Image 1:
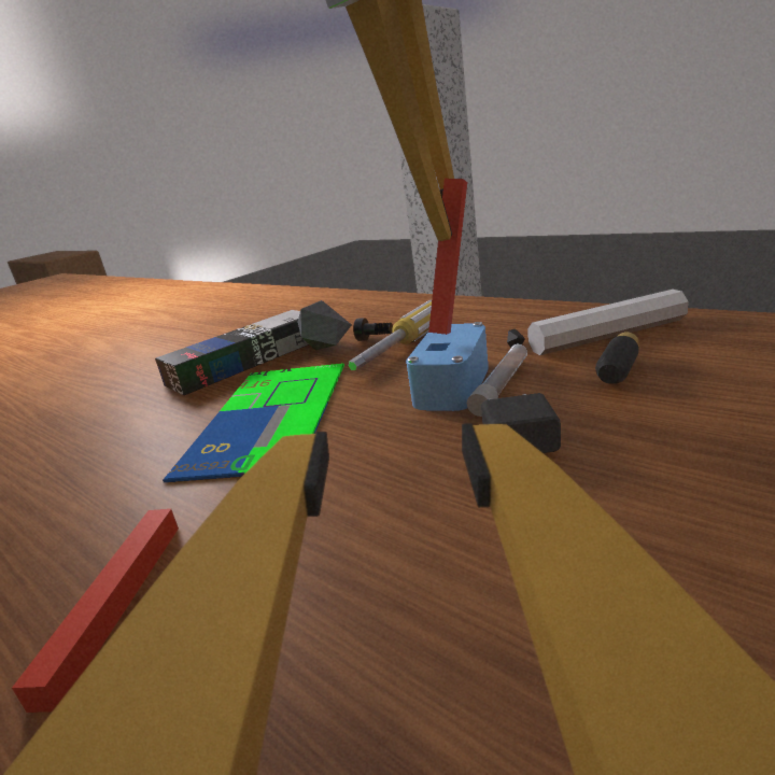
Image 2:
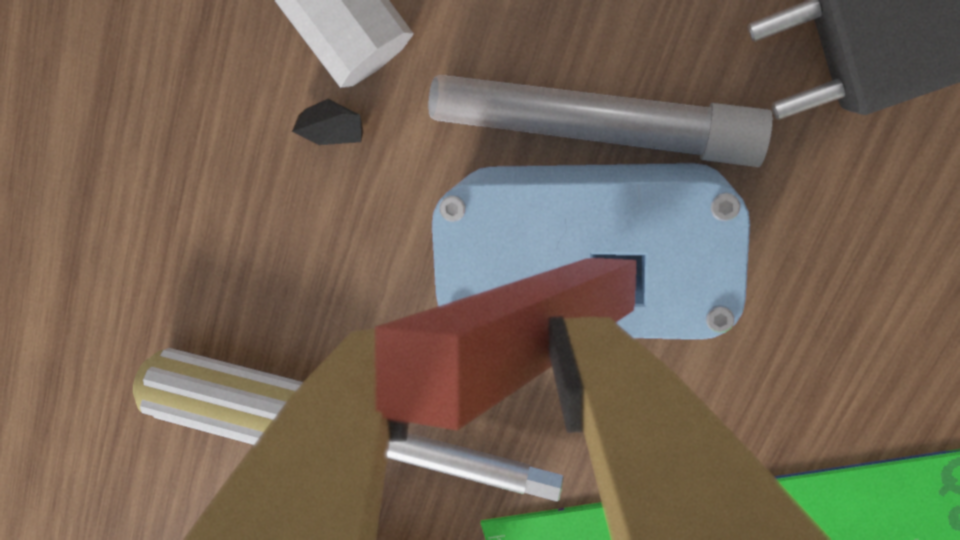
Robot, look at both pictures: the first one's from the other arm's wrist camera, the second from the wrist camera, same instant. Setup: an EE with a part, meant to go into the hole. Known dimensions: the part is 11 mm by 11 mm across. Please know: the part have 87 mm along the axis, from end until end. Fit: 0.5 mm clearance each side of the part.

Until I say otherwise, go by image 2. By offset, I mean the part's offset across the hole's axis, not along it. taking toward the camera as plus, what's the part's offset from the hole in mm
+1.5 mm

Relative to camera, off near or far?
Near

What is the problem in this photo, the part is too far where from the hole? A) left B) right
A

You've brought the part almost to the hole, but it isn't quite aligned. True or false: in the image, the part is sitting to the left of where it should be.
True

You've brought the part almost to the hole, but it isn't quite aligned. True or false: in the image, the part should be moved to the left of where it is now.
False

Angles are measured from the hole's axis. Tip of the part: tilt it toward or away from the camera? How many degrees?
Toward, 9°

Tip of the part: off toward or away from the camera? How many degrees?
Away, 9°

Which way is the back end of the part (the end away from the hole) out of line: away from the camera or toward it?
Toward it

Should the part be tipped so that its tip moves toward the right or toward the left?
Its tip should move toward the left.

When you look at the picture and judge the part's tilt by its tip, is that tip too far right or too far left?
The tip is too far right.
